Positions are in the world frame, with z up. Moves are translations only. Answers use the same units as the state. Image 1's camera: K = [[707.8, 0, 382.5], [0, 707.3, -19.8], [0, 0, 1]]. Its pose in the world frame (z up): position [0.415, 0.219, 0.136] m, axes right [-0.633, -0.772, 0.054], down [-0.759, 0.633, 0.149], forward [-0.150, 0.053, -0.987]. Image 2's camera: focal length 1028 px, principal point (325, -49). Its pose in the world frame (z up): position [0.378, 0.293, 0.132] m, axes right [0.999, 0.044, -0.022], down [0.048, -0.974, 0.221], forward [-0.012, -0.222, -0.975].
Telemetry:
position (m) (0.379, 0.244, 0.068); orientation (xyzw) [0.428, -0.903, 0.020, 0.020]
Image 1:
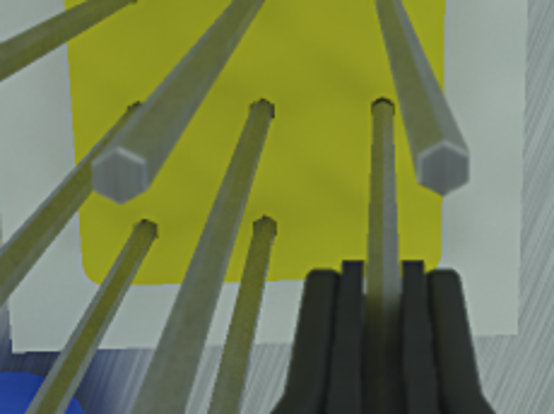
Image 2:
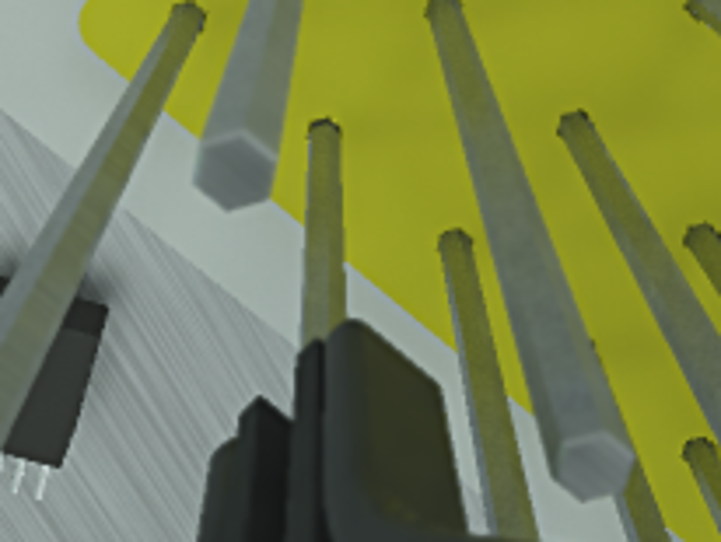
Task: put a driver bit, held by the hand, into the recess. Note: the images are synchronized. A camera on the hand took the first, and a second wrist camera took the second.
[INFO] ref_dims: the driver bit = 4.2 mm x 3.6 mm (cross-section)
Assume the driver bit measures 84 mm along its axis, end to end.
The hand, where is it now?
(0.379, 0.244, 0.068)

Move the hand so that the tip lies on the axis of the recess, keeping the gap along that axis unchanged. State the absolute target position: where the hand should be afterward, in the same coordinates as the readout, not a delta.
(0.379, 0.244, 0.068)
